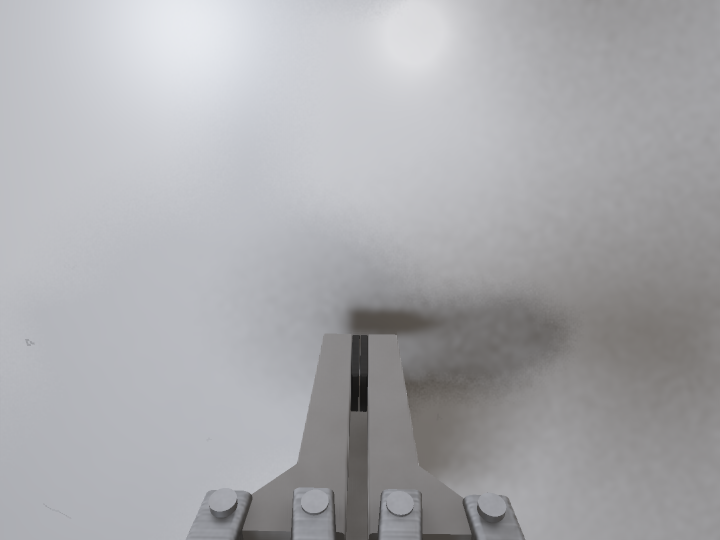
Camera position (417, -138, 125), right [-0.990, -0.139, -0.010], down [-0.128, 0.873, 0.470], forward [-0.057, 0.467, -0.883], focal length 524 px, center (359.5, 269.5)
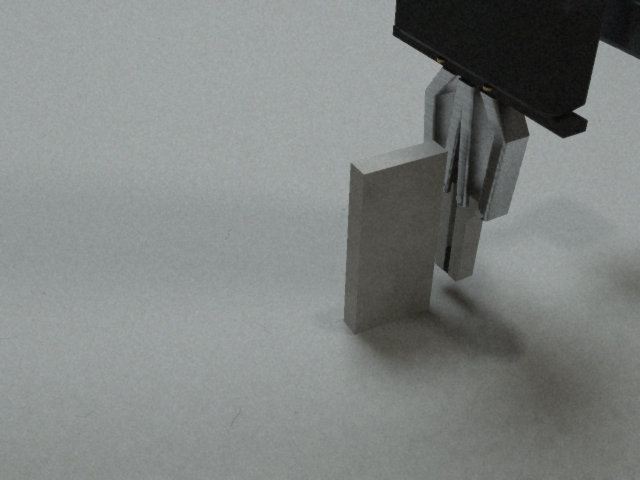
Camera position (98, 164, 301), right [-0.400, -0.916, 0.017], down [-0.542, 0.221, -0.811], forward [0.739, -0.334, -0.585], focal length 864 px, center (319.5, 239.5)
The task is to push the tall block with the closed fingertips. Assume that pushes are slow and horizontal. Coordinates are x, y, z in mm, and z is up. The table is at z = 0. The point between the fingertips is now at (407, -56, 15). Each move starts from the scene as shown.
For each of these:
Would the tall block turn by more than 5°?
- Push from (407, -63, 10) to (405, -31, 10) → No
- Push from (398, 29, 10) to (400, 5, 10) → No
